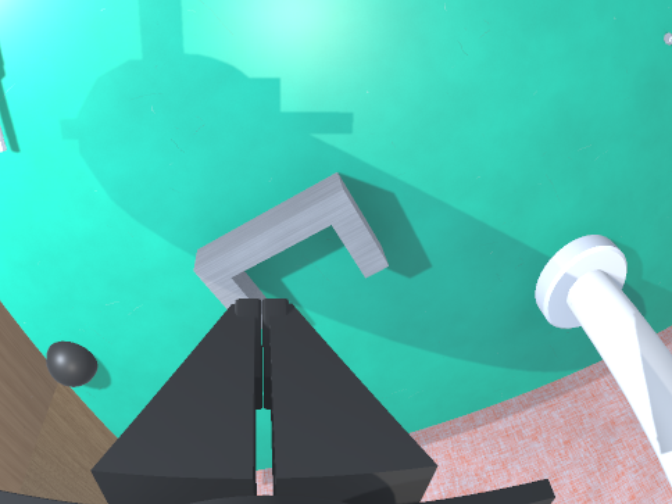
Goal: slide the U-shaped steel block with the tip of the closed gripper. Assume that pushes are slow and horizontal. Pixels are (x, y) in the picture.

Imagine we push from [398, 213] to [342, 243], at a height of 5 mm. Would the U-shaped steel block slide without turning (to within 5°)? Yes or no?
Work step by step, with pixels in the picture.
In the picture, it goes mostly left.
The center of mass is at [284, 249]. Projected to the push's height, it's at [283, 242].
The push's line passes below the center of mass.
Pushing left, below the center of mass, turns it clockwise.
Answer: No
